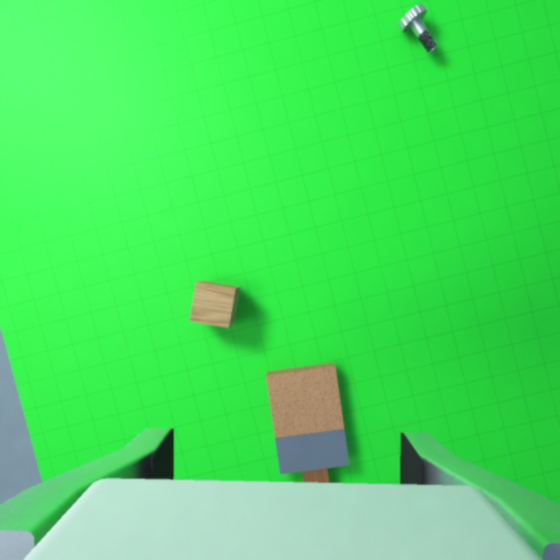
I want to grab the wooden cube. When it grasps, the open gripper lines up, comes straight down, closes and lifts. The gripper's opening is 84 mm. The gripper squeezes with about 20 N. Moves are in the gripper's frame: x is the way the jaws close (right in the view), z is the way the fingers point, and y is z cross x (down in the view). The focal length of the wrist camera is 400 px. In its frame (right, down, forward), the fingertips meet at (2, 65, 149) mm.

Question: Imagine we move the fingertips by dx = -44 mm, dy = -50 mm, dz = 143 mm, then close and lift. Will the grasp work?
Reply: Yes

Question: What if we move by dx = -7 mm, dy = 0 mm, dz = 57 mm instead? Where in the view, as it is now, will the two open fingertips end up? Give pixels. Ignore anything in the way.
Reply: (192, 402) and (355, 405)

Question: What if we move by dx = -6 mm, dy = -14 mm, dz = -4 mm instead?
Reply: (154, 419) and (386, 423)

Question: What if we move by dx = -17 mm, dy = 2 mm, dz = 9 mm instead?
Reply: (138, 446) and (351, 450)

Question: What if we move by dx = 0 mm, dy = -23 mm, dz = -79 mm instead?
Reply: (46, 527) and (530, 538)

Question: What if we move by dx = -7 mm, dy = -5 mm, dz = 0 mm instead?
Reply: (154, 440) and (380, 445)

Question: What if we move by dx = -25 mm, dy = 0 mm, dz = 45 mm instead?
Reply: (149, 410) and (321, 412)

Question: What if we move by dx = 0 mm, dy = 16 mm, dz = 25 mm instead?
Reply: (190, 464) and (383, 467)
